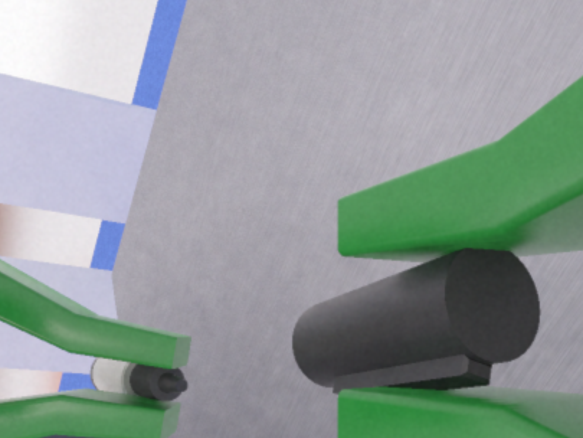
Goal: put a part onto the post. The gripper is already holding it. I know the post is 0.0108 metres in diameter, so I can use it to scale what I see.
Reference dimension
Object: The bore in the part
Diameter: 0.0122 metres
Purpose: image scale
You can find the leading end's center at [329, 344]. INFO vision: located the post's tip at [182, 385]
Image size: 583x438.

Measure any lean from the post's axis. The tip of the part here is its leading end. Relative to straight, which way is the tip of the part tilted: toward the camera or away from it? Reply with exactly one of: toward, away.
away

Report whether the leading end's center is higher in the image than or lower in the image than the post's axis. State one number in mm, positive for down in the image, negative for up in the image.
-11.5

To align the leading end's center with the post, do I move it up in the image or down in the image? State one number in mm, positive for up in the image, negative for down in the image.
-11.5

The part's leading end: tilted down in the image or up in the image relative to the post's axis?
down

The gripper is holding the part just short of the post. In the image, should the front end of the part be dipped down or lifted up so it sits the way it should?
up

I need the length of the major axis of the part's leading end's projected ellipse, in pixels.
86 px

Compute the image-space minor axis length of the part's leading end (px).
74 px

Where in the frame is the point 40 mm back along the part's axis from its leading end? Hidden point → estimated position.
[487, 303]

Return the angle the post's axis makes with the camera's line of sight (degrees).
20°

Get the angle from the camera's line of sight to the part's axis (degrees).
29°

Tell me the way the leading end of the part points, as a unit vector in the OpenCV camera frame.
[-0.45, 0.20, 0.87]

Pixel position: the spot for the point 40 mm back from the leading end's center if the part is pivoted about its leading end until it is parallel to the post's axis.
[504, 351]

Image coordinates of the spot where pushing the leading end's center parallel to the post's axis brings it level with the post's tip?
[188, 339]
